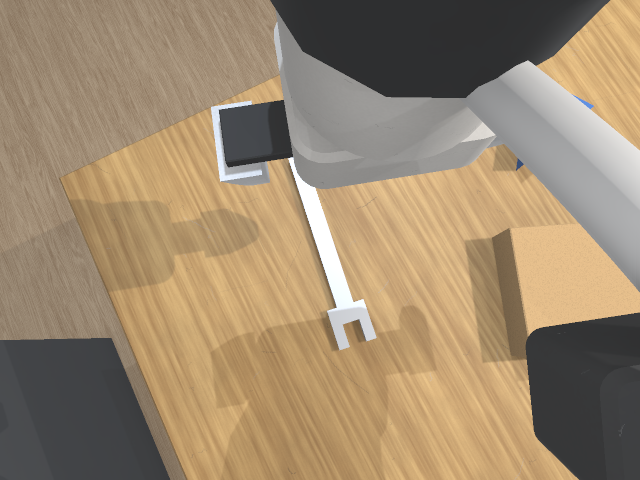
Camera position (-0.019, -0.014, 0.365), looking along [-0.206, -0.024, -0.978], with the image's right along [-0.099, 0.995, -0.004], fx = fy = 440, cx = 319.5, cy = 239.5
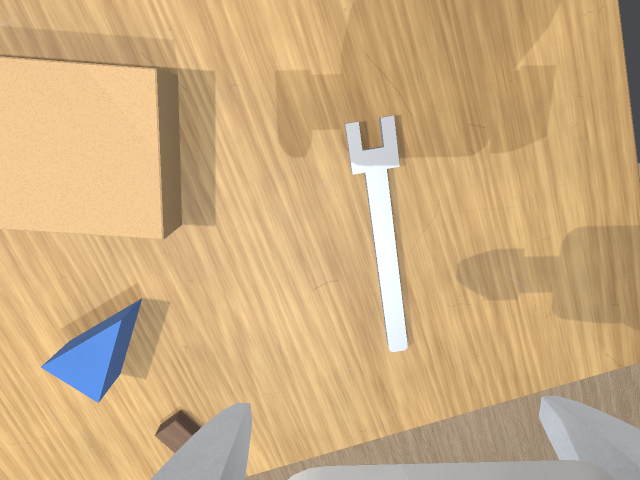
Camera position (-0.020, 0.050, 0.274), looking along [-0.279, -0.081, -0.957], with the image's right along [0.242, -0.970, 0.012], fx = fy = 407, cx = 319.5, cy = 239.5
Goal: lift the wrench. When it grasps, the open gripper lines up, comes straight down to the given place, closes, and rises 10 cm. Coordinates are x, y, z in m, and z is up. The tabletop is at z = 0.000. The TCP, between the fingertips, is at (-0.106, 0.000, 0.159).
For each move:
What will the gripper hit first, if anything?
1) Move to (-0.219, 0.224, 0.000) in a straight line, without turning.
The triangular block
